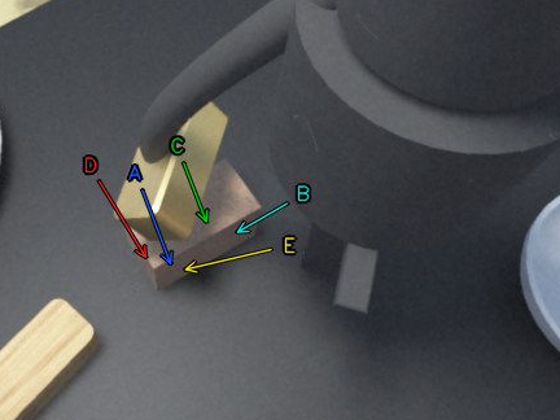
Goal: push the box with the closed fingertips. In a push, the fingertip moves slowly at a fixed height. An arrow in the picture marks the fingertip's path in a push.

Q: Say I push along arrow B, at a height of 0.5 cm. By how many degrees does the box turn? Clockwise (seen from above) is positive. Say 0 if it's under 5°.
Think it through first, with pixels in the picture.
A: The push goes from (287, 203) to (237, 232).
In the picture, it goes mostly left.
The center of mass is at (191, 225). Projected to the push's height, it's at (191, 234).
The push's line passes below the center of mass.
Pushing left, below the center of mass, turns it clockwise.
Answer: 9
